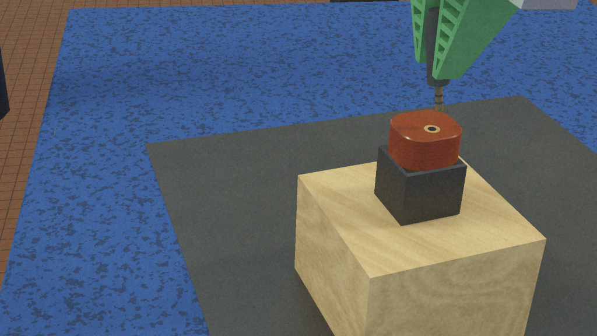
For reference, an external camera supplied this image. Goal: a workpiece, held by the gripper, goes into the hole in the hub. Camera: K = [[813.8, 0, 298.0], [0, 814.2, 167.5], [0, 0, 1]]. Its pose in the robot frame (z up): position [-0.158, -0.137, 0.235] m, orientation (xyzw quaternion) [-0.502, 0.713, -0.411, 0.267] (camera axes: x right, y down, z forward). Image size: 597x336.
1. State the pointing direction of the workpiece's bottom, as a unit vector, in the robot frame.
[-0.08, -0.12, -0.99]
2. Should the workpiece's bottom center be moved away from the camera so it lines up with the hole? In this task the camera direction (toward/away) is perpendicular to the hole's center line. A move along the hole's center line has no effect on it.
no
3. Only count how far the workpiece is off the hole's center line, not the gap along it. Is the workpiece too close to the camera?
No.
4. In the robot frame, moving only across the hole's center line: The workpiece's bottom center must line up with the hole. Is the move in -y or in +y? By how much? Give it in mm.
+y, 3 mm
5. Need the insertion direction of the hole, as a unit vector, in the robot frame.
[0.00, 0.00, -1.00]
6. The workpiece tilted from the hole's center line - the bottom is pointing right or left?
right
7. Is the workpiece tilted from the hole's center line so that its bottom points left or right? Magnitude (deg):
right, 8°
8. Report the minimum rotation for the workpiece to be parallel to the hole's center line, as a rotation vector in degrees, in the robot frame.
[7, -4, 0]
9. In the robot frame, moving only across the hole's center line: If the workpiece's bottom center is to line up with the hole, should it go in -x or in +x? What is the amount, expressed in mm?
0 mm
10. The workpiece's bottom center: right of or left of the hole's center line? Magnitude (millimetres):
right, 2 mm
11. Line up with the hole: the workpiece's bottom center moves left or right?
left
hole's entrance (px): (431, 128)
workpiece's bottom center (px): (439, 111)
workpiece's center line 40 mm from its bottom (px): (436, 25)
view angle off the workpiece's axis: 64°
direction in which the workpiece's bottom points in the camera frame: [0.11, 0.86, 0.49]
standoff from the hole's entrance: 8 mm
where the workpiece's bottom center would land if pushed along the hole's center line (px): (437, 128)
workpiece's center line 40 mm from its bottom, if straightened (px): (450, 26)
